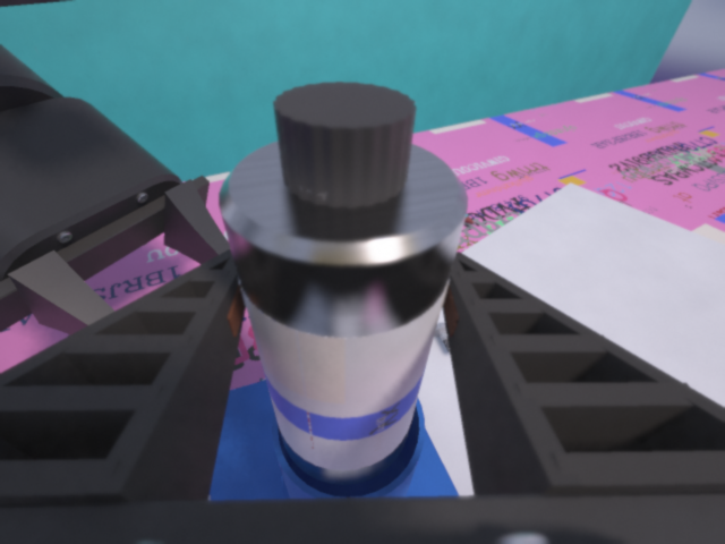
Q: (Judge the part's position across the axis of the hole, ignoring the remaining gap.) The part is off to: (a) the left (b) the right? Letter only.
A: a

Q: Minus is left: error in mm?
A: -1.4 mm
